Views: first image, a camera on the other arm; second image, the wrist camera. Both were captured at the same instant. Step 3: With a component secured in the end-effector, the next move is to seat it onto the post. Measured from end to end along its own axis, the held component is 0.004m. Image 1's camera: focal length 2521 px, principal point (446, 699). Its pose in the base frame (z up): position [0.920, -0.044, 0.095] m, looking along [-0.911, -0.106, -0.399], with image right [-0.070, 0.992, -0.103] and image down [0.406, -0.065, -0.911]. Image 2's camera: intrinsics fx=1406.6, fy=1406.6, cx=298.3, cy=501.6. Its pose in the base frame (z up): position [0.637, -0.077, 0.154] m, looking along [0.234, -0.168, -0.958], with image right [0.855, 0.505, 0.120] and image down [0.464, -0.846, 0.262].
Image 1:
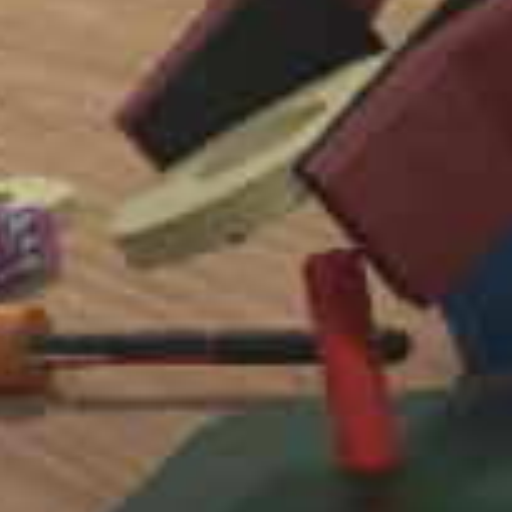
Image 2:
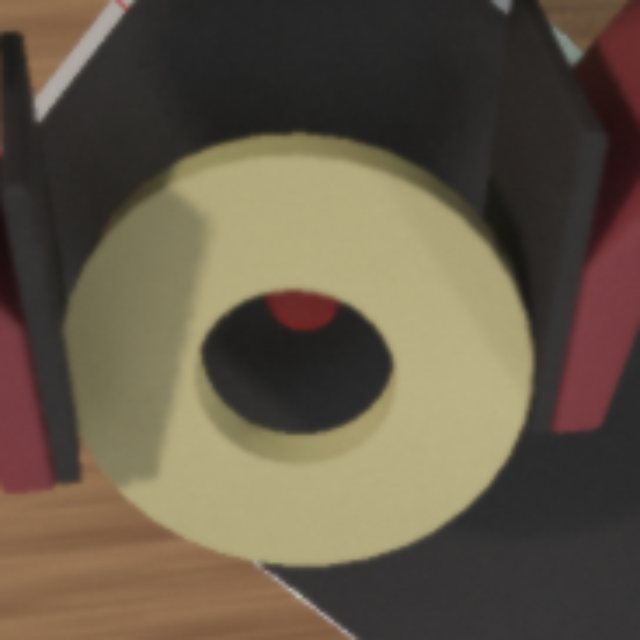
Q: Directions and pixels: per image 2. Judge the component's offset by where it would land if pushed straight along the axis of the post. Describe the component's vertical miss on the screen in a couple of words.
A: Too far down
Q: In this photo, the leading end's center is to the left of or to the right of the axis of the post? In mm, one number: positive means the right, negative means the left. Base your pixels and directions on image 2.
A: -1
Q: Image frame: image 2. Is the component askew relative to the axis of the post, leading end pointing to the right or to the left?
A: right
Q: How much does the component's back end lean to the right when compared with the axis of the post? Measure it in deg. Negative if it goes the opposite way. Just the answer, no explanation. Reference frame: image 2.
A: -6.7
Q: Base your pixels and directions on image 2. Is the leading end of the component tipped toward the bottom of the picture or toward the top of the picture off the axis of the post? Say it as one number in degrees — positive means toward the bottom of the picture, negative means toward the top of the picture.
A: -16.9
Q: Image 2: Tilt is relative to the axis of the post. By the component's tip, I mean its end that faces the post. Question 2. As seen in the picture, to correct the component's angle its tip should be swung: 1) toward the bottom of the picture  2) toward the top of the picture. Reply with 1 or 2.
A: 1
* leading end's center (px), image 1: (281, 178)
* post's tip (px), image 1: (330, 254)
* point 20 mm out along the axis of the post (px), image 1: (294, 64)
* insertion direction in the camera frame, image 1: [0.17, 0.91, 0.38]
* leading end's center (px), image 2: (297, 352)
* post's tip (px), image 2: (305, 293)
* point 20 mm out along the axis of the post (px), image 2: (326, 340)
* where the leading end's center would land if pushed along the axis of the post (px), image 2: (290, 331)
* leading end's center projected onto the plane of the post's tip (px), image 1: (298, 261)
